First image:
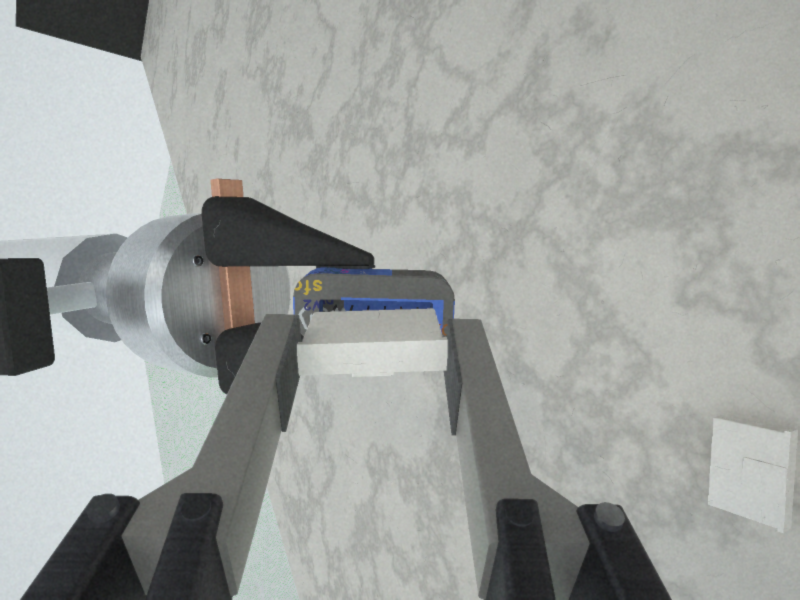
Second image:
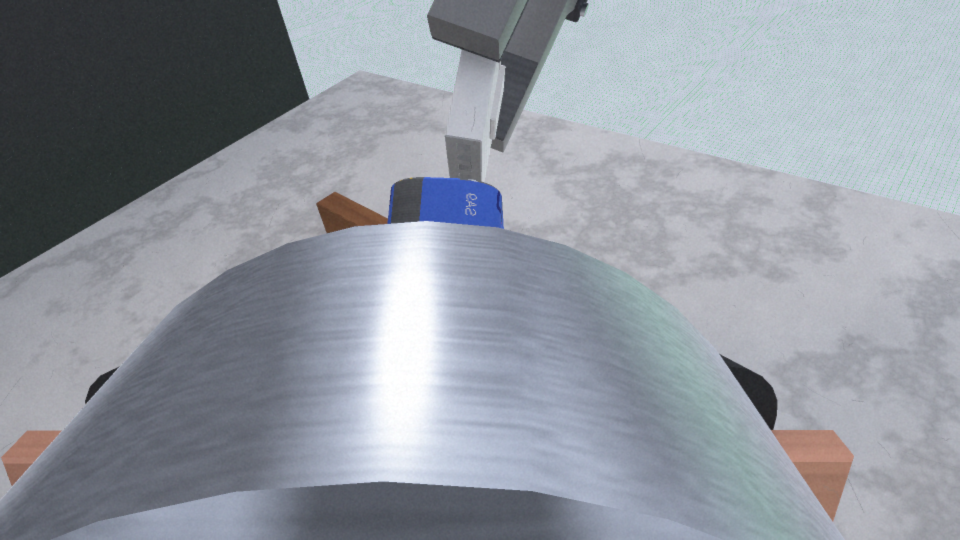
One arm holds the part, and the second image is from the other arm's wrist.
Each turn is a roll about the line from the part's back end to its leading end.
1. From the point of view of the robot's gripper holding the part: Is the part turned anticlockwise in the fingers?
yes

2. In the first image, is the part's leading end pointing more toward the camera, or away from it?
away

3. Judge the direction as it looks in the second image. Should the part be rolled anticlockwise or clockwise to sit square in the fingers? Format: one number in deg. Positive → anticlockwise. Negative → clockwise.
3

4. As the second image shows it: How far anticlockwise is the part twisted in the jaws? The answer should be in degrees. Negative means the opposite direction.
-3

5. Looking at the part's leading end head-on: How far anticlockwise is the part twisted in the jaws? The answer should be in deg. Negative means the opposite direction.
-3
